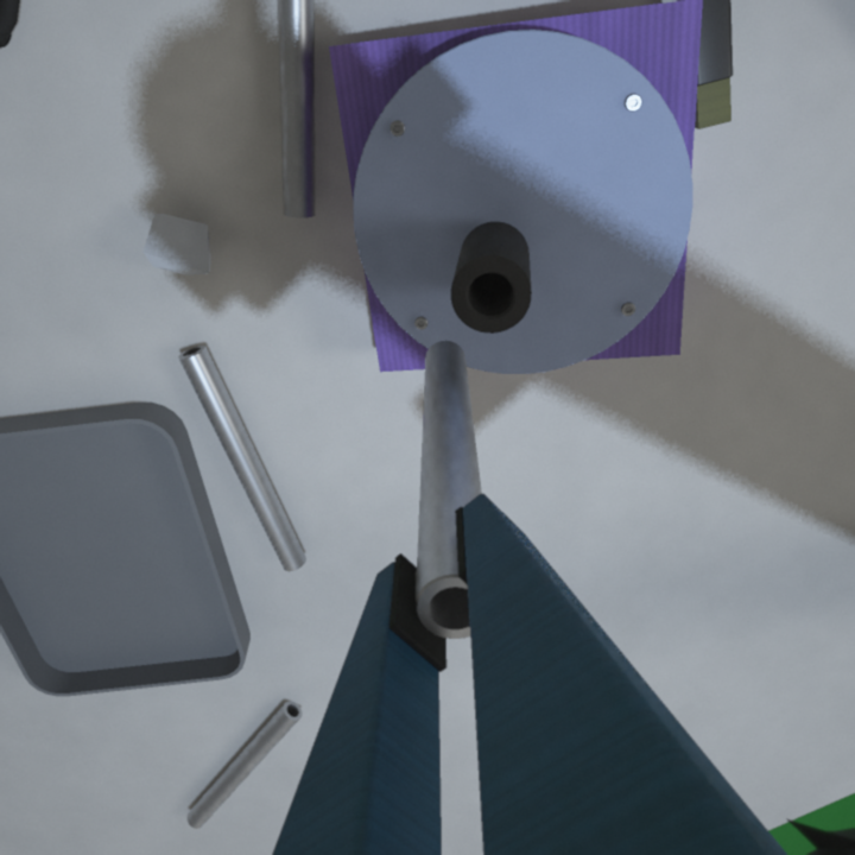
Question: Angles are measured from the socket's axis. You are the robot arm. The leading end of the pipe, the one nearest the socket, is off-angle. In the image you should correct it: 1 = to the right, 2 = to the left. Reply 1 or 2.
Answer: 1
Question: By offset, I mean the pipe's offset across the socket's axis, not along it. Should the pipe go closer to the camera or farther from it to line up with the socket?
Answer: Closer
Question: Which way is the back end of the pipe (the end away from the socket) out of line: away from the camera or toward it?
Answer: Toward it
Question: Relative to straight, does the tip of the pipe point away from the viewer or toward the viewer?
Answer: away
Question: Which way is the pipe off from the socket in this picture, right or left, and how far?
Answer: Left, 11 mm
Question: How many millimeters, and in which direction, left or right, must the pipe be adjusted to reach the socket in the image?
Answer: 11 mm, right
